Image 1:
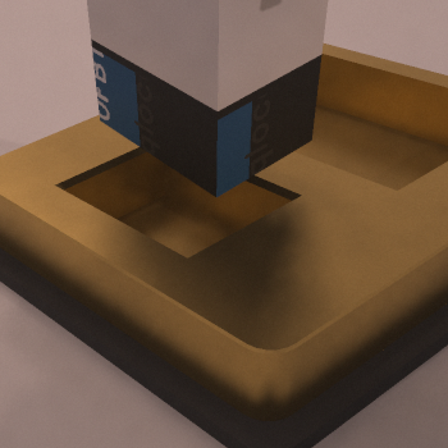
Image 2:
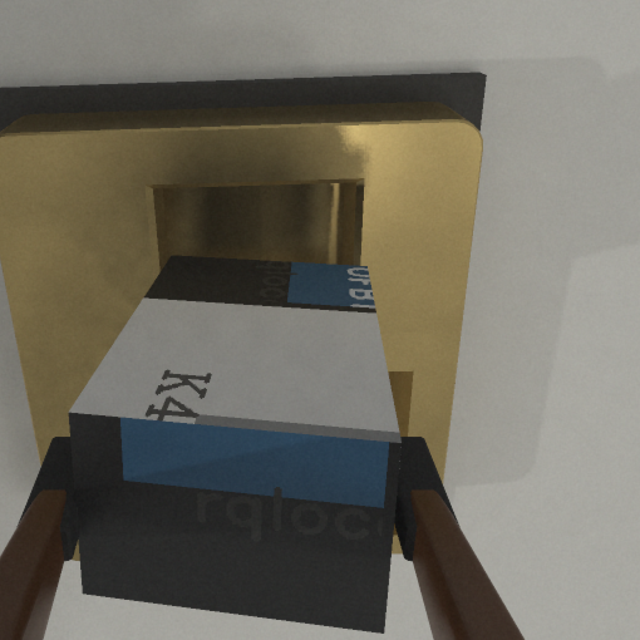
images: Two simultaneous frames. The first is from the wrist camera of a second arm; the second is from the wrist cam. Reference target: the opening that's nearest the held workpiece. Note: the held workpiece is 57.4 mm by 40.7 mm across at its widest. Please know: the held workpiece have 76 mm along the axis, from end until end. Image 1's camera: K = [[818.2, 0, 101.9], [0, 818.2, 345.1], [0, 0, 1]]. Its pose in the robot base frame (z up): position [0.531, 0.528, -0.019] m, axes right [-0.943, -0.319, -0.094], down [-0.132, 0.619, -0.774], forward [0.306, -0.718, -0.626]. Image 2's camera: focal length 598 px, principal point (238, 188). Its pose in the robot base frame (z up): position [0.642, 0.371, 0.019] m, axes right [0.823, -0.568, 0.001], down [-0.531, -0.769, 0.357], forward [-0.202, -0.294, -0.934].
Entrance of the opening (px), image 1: (173, 190)
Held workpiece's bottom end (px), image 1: (202, 130)
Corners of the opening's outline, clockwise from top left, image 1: (62, 184), (162, 139), (293, 195), (187, 252)
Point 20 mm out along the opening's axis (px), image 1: (171, 133)
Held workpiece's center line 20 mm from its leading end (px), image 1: (202, 74)
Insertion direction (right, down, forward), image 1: [0.09, 0.77, 0.63]
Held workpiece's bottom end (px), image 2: (266, 323)
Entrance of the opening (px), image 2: (256, 255)
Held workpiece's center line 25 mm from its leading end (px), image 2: (257, 369)
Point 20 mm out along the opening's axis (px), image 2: (258, 287)
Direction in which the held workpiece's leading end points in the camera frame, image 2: [0.13, -0.26, 0.96]
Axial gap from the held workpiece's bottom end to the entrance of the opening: 14.7 mm
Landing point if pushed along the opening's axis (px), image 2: (264, 297)
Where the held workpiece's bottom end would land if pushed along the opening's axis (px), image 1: (203, 171)

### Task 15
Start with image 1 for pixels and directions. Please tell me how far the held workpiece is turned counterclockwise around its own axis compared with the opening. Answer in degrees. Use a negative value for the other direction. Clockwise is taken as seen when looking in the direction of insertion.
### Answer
-2

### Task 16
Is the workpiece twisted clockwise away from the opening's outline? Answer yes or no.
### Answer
Yes

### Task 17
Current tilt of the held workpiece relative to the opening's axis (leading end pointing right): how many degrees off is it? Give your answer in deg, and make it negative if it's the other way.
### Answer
-1

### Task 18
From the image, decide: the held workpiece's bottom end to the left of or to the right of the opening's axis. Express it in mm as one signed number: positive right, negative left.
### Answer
10.0

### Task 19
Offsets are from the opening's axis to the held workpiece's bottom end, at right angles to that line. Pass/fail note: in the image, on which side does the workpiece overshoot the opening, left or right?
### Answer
Right

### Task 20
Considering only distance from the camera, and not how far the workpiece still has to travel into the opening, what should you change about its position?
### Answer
Move it closer to the camera

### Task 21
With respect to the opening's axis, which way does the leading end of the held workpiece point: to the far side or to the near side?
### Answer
Far side
